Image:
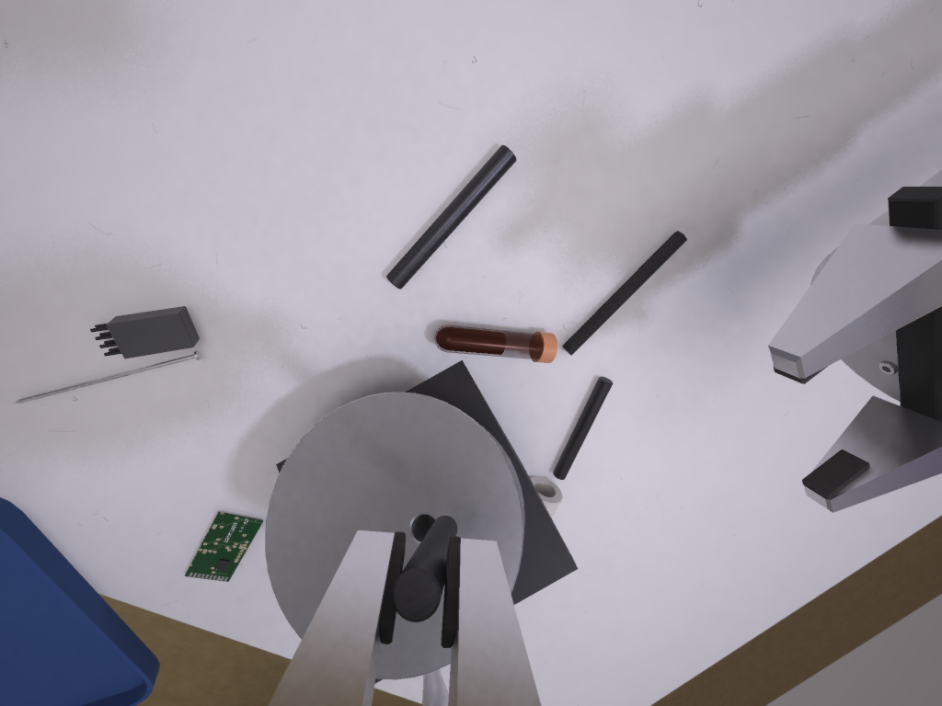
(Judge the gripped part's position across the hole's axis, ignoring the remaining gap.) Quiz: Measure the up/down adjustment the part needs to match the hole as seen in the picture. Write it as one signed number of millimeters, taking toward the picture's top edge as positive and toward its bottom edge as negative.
-2.6 mm
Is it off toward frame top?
Yes
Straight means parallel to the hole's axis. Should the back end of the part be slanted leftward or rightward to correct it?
It should be slanted leftward.
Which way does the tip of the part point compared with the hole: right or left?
Left
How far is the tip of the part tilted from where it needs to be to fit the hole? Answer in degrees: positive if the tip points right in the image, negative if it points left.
-7.2°
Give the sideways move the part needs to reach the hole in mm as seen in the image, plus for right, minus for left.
-11.6 mm
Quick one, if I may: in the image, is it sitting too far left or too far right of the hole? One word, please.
right
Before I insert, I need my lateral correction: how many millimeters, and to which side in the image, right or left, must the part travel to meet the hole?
11.6 mm, left
